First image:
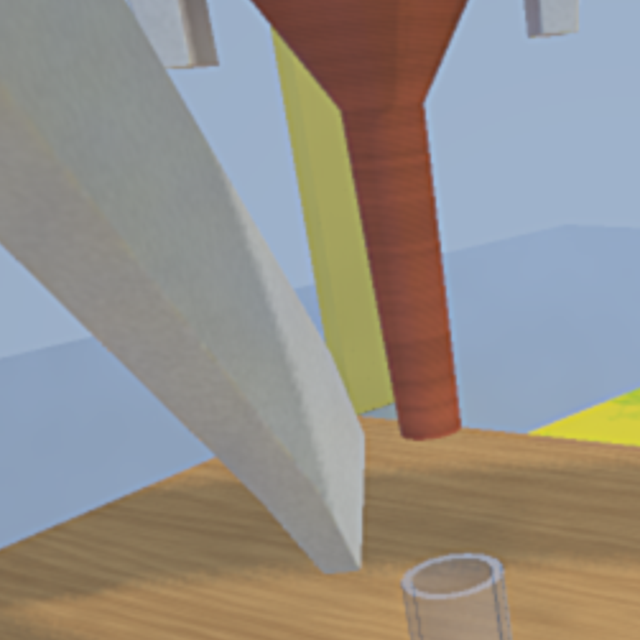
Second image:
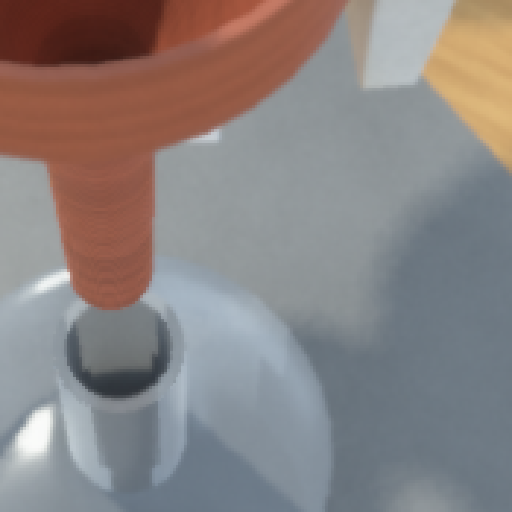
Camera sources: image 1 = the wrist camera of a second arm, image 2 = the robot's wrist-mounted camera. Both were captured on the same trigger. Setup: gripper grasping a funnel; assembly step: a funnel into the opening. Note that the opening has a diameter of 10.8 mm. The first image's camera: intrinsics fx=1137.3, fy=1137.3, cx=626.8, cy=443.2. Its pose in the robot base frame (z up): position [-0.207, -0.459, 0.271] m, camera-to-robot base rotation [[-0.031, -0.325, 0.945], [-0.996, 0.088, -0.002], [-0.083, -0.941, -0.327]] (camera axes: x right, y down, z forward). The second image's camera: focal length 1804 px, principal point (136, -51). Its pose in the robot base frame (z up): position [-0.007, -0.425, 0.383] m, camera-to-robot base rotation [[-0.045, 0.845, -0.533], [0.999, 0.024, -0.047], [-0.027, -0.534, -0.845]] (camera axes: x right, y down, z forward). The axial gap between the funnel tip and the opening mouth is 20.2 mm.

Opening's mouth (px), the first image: (452, 575)
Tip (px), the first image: (431, 430)
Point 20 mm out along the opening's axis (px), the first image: (431, 432)
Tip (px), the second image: (111, 270)
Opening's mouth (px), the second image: (118, 347)
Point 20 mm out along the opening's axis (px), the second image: (111, 271)
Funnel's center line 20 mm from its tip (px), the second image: (102, 177)
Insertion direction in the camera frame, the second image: [0.03, 0.53, 0.84]
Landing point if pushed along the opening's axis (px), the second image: (118, 347)
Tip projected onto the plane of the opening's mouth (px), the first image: (452, 575)
